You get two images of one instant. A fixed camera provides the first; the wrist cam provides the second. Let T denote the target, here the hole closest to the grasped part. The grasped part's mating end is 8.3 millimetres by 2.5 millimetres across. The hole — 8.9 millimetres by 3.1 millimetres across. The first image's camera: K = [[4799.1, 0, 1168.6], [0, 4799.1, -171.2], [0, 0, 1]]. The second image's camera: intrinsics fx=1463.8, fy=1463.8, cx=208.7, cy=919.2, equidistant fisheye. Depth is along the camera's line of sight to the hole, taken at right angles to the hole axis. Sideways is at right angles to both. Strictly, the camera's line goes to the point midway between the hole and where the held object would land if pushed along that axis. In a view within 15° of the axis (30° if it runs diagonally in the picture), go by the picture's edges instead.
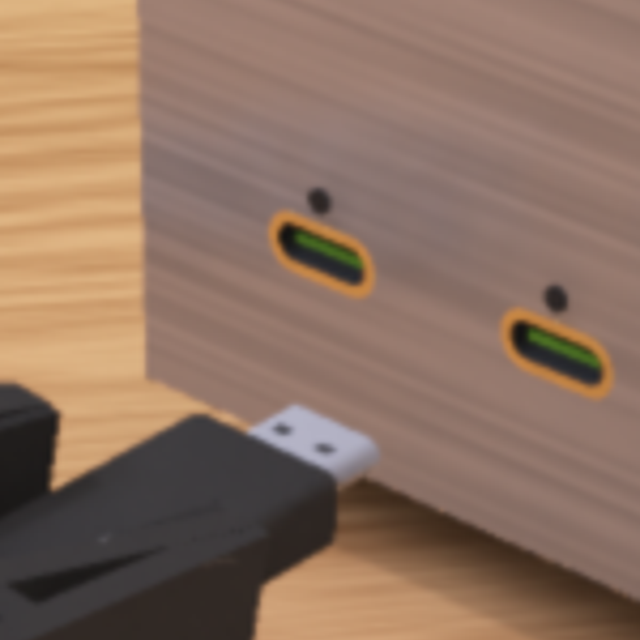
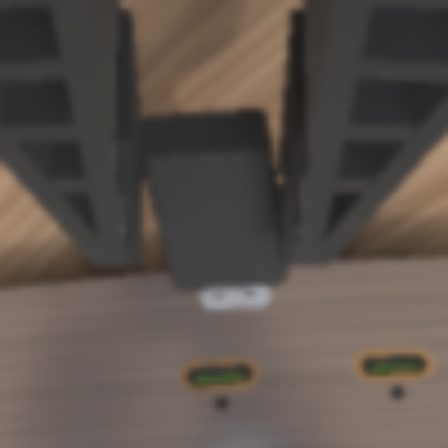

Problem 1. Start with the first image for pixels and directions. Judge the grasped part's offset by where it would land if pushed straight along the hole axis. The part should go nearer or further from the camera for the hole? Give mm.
Nearer, 2.0 mm.
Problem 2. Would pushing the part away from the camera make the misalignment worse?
Yes
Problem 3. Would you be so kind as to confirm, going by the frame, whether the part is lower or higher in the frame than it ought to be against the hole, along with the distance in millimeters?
Higher, 1.9 mm
